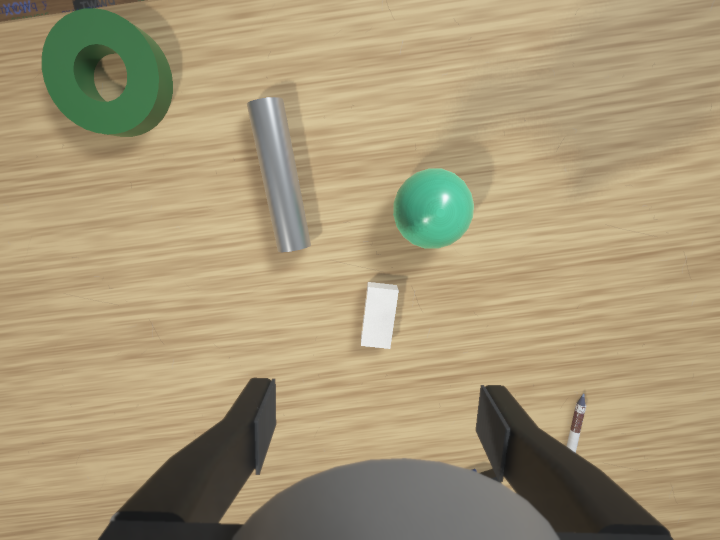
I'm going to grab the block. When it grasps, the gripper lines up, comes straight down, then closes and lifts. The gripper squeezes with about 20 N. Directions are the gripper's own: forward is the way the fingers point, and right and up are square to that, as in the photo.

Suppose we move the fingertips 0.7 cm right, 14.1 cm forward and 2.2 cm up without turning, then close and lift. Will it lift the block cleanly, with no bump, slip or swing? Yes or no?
No
